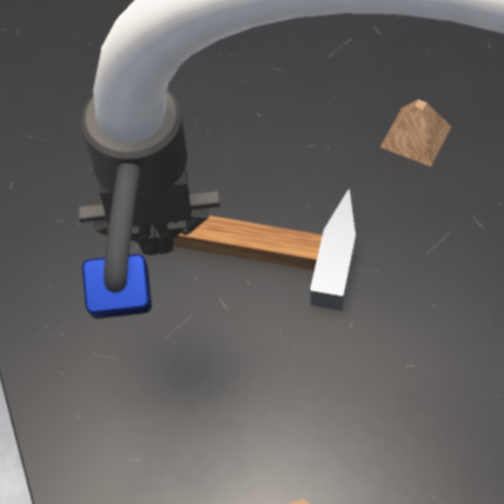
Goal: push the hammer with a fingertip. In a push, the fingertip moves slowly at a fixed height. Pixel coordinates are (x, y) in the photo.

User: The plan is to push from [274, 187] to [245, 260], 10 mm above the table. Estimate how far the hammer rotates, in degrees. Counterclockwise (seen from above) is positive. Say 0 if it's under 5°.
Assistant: 28

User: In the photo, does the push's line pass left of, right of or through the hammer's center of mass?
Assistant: Left of it

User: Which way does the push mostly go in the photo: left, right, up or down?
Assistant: down
